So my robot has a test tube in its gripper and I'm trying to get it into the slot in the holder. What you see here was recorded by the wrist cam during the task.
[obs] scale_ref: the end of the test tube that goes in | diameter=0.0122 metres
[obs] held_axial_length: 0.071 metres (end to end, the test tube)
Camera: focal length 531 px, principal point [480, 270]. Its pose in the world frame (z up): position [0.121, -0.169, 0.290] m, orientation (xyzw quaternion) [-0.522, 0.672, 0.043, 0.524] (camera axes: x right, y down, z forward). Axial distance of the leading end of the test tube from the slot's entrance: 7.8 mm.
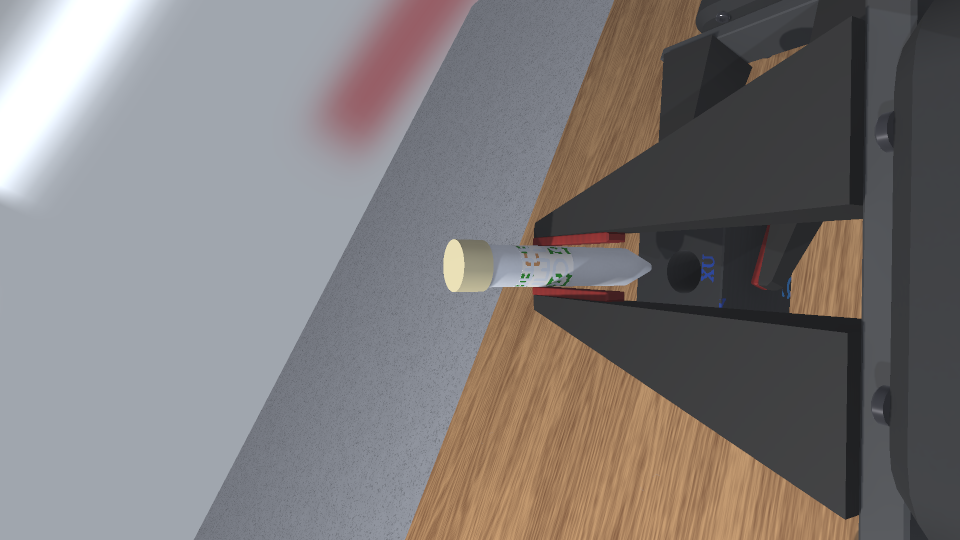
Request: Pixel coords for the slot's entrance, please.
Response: [683, 271]

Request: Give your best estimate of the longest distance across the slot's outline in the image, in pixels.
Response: 44

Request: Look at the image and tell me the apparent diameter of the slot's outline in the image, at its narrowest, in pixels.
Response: 34

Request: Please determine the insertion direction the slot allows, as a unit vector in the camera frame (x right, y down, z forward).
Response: [0.90, 0.00, 0.44]

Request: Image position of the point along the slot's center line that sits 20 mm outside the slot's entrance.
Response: [636, 271]

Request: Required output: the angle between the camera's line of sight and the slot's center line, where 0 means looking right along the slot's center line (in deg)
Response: 42.7

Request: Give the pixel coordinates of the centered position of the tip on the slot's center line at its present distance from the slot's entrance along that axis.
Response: [665, 271]

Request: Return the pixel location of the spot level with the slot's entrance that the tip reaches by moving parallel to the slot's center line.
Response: [665, 267]

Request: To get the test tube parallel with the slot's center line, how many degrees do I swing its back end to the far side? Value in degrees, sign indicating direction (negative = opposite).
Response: 0.0

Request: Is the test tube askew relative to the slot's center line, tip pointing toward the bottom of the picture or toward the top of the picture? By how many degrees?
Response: 0.2° down

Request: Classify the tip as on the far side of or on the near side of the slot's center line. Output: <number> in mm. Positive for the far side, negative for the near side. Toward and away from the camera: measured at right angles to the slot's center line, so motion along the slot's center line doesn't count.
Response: +7.8

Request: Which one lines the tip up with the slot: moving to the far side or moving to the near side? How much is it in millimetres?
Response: 7.8 mm to the near side

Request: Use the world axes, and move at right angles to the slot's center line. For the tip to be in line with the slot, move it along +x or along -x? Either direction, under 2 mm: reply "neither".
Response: -x

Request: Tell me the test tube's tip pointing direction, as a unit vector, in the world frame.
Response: [0.37, -0.32, -0.87]

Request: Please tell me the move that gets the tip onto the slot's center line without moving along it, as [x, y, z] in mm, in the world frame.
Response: [-5.4, -5.8, -0.2]

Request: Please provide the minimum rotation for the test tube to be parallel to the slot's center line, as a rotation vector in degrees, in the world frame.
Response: [0, 0, 0]

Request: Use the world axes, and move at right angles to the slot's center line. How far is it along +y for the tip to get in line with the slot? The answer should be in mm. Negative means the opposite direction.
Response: -5.8
